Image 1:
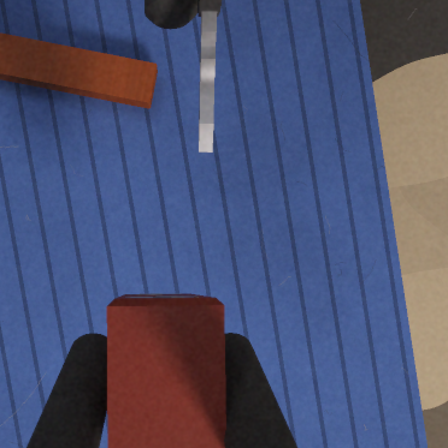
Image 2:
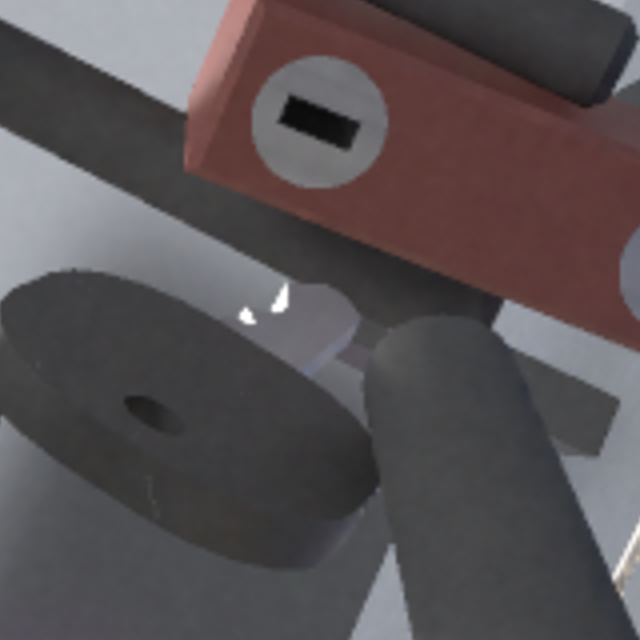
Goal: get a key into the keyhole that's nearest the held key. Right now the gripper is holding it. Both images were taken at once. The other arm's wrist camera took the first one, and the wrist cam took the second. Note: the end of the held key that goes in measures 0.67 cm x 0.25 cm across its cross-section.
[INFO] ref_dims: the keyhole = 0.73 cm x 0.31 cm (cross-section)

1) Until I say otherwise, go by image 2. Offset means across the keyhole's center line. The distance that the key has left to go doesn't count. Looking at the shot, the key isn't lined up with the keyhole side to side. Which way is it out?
Left

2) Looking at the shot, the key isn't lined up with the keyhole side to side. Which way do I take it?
Right

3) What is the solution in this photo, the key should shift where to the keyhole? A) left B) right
B

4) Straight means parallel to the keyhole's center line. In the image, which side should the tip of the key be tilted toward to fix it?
Left

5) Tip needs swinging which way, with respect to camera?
Toward the camera.

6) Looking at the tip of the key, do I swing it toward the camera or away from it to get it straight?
Toward

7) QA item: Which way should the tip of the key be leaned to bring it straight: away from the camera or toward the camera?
The tip should be leaned 12° toward the camera.

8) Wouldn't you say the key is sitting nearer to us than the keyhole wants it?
No

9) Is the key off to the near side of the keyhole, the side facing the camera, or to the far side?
far

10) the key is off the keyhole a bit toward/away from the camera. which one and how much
away, 8.3 mm

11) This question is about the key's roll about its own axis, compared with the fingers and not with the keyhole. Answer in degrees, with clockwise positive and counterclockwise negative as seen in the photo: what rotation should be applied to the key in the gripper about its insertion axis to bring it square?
-26°

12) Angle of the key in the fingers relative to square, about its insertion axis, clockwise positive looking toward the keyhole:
+26°
